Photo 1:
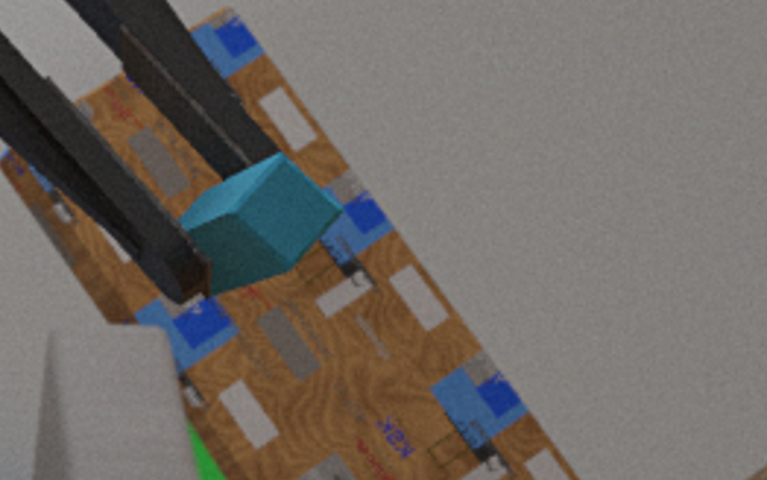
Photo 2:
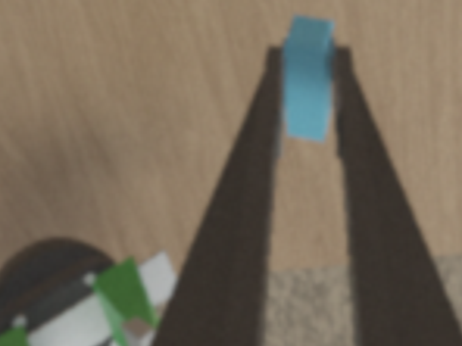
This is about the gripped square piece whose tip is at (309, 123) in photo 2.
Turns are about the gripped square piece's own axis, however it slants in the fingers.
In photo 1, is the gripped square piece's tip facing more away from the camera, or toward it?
toward
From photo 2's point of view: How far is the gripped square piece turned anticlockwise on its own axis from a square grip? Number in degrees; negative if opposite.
-12
